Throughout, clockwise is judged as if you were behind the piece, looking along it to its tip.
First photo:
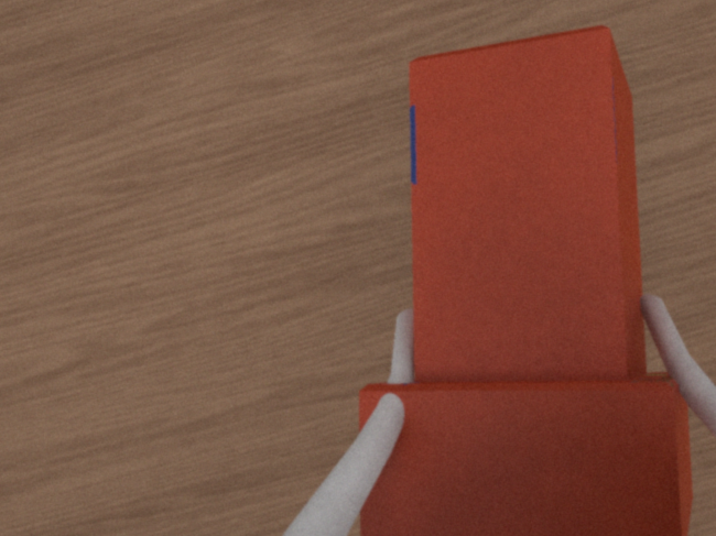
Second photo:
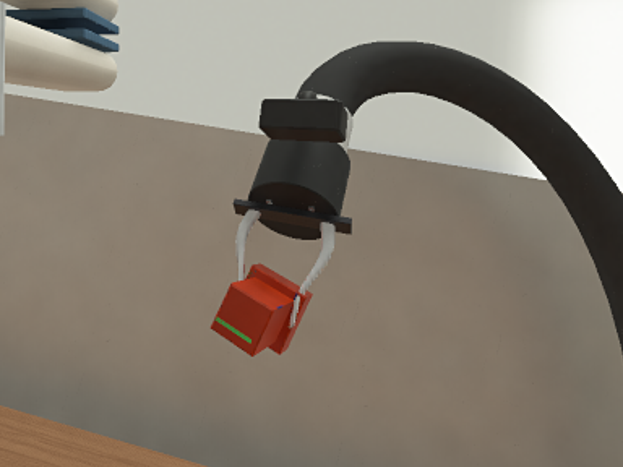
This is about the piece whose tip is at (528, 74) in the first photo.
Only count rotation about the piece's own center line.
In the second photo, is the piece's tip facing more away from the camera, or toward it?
toward

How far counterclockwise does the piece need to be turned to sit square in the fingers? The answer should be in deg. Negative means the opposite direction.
-17

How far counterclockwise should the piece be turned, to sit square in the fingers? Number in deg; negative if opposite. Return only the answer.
-17
